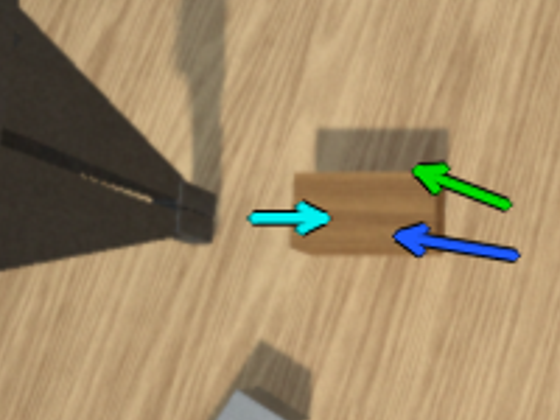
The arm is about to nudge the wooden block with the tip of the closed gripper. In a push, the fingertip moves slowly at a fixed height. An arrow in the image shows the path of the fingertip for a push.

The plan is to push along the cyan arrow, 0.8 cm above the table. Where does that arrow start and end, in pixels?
From [253, 218] to [323, 218]

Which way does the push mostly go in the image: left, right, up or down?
right

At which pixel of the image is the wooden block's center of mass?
[371, 215]

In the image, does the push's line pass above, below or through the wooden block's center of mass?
Through it

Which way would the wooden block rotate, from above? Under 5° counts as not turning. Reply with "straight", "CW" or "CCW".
straight
